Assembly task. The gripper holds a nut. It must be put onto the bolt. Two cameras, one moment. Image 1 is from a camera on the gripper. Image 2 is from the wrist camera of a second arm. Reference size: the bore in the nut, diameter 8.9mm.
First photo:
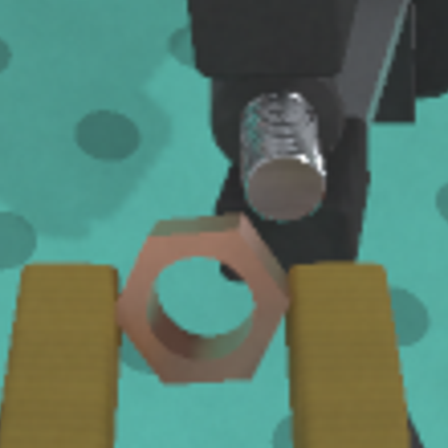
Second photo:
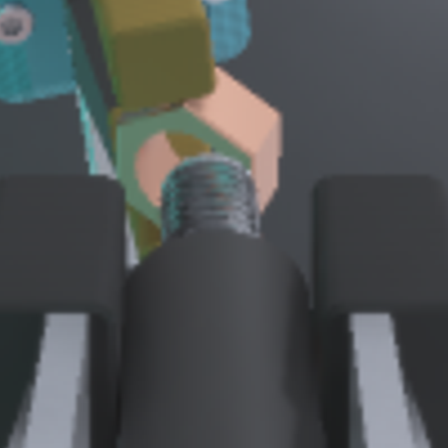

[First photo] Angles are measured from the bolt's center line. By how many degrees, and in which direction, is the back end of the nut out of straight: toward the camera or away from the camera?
23°, toward the camera
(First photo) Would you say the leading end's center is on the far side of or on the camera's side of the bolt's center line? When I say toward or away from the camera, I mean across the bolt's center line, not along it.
Far side
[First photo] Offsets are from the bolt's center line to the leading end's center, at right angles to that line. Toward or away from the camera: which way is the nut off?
Away from the camera
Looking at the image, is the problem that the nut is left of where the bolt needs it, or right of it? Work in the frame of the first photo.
It's left of it.
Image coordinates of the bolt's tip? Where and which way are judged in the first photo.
(285, 189)
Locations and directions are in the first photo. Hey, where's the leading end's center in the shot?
(207, 287)
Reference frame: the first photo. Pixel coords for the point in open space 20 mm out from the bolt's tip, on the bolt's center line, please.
(300, 325)
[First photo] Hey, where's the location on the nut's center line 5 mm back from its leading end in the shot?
(202, 303)
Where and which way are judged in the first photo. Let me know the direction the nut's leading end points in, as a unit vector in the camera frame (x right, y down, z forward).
[0.10, -0.13, 0.99]
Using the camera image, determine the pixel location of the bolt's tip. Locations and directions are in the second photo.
(208, 191)
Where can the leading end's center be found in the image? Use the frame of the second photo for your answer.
(183, 176)
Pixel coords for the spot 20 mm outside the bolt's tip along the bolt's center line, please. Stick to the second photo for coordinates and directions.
(200, 46)
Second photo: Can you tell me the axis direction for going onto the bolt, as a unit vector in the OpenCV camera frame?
[0.04, 0.44, -0.90]
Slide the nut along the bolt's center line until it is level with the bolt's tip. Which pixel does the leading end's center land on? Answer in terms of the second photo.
(186, 266)
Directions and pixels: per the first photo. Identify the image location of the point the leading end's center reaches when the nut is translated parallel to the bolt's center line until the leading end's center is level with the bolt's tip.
(207, 212)
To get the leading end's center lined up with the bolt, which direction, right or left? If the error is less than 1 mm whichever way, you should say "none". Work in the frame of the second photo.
Right
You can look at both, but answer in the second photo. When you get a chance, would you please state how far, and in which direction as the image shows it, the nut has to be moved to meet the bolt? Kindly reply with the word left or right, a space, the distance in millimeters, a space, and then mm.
right 2.1 mm
